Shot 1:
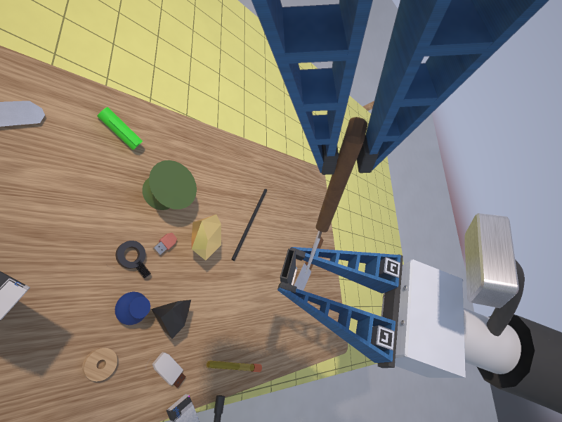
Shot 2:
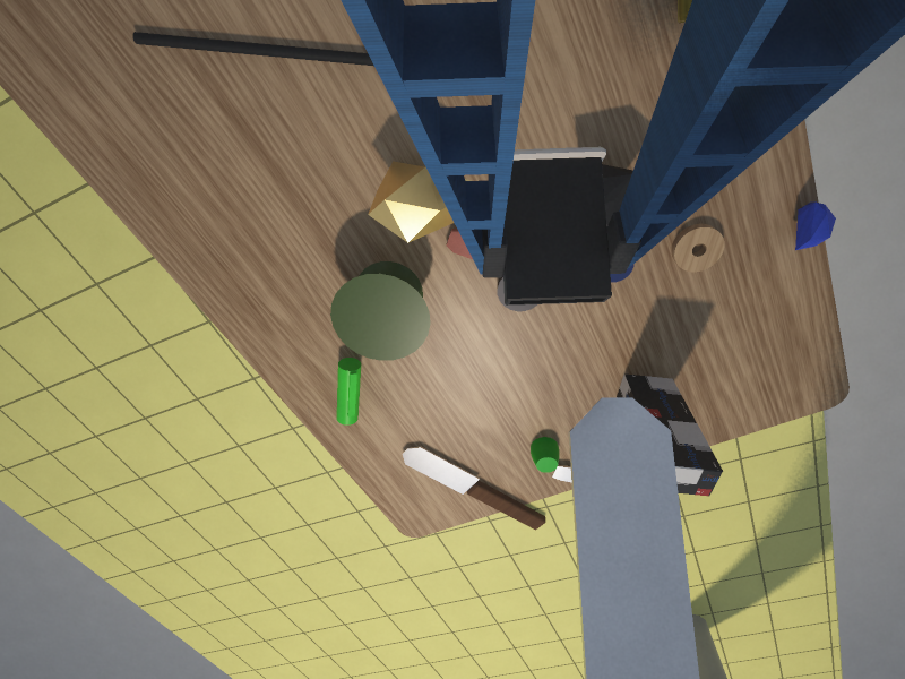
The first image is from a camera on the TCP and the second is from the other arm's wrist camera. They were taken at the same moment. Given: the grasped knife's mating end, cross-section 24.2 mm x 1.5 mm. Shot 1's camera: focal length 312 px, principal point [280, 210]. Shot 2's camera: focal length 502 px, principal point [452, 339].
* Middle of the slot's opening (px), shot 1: [287, 263]
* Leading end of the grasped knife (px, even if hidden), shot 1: [308, 264]
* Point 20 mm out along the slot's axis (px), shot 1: [287, 254]
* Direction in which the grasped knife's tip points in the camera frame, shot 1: [-0.06, 0.53, 0.84]
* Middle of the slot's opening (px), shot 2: [557, 301]
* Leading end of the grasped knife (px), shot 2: [616, 397]
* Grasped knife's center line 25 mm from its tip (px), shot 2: [626, 506]
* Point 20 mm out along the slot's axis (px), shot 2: [561, 369]
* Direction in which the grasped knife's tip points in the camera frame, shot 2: [-0.01, -0.97, 0.25]
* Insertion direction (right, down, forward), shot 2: [-0.03, -0.99, 0.14]
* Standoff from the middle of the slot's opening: 28.8 mm
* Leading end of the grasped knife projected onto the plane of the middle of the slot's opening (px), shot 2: [607, 282]
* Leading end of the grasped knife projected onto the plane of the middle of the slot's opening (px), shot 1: [307, 277]
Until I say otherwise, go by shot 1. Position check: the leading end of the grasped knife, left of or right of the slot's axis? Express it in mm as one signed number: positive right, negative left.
18.0
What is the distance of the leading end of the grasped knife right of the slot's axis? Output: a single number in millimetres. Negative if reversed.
18.0
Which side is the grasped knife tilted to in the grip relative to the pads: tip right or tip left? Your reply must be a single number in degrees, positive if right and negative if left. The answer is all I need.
-5.8
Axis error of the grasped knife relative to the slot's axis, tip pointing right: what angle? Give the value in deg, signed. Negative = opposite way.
-6.5
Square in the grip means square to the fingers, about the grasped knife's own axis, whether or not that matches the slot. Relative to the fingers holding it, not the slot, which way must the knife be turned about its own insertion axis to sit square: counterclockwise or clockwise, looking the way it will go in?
Counterclockwise
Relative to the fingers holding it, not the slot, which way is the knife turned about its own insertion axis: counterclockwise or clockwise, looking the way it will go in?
Clockwise
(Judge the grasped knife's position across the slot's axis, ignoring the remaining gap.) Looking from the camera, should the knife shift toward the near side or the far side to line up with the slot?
Far side
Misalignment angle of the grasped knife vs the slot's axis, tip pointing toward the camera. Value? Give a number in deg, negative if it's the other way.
-0.5
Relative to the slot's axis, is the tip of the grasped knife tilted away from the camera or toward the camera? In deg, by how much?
0.5 deg away
